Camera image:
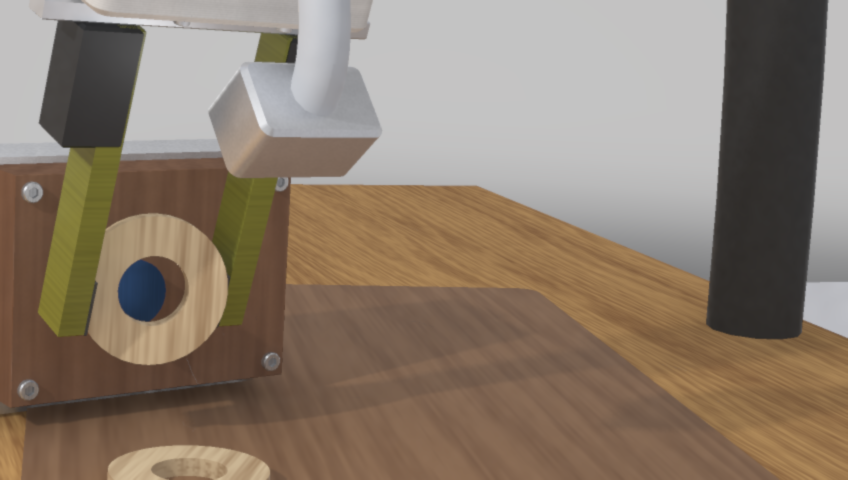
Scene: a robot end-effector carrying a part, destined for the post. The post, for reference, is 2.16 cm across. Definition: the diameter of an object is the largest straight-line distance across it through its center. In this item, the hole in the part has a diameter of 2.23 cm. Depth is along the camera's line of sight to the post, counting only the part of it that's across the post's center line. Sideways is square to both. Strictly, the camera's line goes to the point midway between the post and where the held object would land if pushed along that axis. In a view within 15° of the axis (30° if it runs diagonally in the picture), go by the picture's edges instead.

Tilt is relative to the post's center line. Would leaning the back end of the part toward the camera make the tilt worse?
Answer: Yes

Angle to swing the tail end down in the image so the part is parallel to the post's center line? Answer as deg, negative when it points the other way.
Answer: -7

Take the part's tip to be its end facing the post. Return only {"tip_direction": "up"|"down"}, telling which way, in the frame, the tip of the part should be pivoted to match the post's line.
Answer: {"tip_direction": "down"}

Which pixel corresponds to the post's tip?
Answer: (135, 293)

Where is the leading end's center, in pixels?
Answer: (150, 287)

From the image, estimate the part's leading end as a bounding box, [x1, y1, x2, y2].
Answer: [74, 213, 223, 359]

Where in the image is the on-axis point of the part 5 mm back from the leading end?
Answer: (153, 290)

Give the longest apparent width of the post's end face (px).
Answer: 68 px

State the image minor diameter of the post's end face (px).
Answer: 59 px

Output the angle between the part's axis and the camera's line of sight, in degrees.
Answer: 17°

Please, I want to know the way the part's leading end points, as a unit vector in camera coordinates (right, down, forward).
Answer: [-0.35, -0.19, 0.92]

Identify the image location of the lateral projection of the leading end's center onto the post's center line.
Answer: (148, 299)

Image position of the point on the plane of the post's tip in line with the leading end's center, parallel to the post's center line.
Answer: (136, 281)

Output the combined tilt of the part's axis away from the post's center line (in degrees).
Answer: 16°
